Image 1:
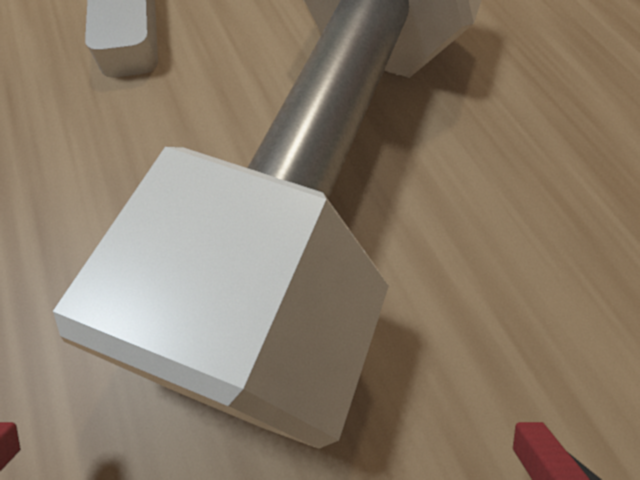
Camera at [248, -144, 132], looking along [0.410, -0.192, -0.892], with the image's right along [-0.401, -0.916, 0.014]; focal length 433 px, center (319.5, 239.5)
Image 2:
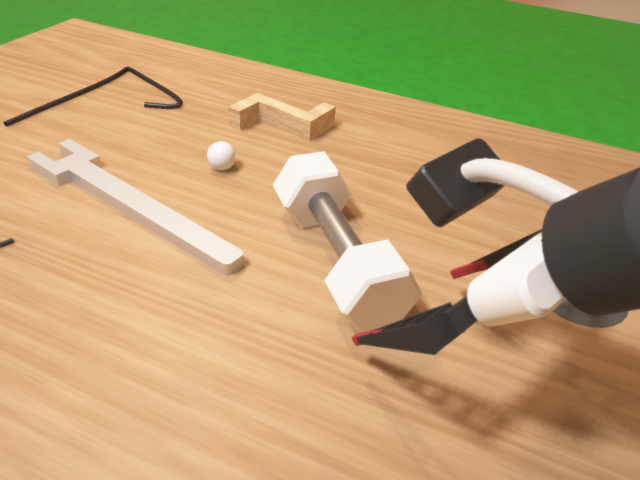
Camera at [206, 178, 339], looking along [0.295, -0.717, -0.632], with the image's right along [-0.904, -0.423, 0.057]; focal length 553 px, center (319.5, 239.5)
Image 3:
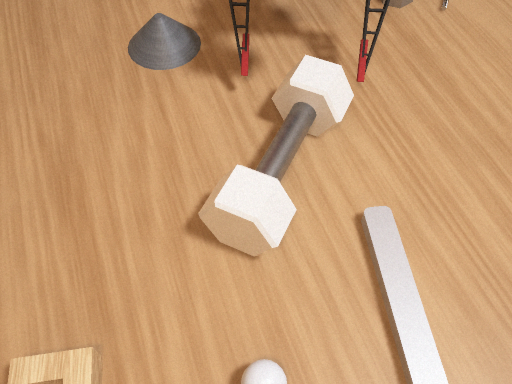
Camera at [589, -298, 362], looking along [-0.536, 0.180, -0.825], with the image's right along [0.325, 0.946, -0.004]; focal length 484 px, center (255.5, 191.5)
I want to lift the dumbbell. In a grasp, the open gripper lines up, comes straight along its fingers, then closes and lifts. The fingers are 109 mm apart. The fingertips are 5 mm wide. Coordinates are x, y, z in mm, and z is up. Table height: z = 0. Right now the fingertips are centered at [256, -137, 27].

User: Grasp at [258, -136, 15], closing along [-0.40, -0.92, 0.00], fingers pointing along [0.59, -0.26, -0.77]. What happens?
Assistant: It slips out as the fingers close.
